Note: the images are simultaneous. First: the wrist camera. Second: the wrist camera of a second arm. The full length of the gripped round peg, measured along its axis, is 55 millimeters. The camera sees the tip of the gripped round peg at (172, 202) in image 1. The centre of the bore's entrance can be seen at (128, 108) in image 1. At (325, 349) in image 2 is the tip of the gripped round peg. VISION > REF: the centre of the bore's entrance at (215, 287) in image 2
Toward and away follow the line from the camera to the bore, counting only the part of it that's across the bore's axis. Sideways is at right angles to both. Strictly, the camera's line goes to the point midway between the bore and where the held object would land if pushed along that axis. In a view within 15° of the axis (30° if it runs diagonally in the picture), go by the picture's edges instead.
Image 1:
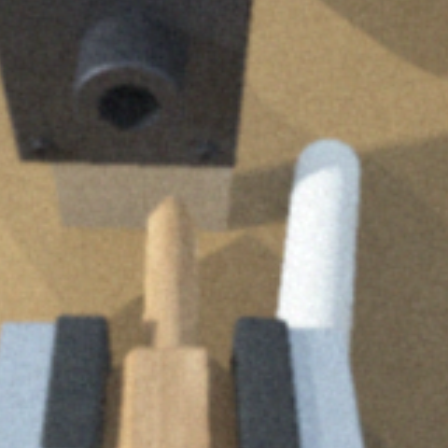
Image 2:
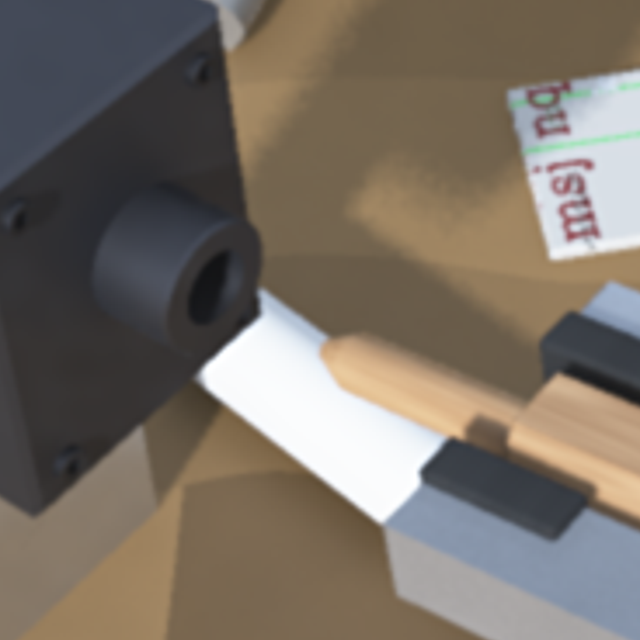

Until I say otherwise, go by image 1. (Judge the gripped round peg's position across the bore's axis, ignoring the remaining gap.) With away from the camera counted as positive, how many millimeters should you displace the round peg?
-10.2 mm
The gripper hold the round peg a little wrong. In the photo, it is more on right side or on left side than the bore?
Right side
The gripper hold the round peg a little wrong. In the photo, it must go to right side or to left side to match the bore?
Left side
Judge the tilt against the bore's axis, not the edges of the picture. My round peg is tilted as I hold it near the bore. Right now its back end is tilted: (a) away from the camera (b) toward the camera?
b
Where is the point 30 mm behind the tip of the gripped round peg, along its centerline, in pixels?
(170, 372)
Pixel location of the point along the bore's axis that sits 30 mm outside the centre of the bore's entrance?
(111, 273)
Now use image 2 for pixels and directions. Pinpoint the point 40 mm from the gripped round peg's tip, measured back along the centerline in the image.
(608, 473)
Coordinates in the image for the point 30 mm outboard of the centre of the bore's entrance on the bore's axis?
(420, 397)
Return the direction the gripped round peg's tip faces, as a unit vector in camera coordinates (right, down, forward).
[-0.82, -0.26, 0.51]
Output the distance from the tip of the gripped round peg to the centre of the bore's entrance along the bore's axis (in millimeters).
9.3 mm
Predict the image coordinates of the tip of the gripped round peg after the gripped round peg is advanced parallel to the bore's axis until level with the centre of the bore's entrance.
(265, 317)
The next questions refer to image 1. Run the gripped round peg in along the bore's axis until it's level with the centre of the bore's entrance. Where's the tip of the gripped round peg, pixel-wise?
(174, 157)
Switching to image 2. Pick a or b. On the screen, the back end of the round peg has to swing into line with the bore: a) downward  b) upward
a
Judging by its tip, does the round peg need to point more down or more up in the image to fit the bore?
up
